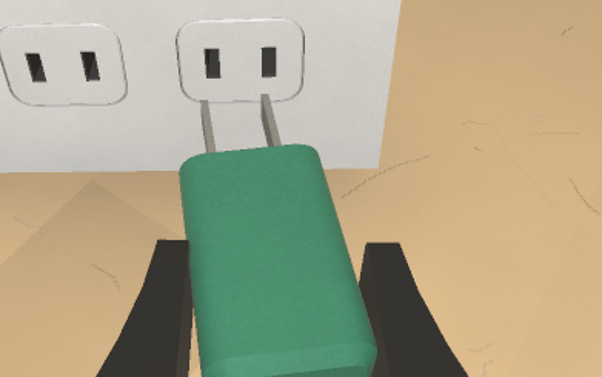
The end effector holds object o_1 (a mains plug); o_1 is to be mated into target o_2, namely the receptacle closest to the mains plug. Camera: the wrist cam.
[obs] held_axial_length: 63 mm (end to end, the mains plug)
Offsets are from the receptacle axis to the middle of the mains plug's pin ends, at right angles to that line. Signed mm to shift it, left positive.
-1.1 mm
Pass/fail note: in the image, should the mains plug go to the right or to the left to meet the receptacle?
To the right
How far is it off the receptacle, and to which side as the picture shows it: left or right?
1.1 mm to the left
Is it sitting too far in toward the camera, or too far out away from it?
Too far out away from it
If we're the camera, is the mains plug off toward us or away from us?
away from us
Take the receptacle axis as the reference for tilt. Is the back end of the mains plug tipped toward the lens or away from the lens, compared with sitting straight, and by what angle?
Away from the lens, 4°
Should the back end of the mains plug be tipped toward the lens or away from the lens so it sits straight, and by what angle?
Toward the lens, 4°
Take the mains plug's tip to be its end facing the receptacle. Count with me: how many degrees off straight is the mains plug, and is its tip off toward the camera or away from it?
4 degrees, toward the camera.
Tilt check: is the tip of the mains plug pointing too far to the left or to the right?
left
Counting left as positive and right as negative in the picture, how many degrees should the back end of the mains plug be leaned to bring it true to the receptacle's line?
9°
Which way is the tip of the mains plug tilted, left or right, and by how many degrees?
Left, 9 degrees
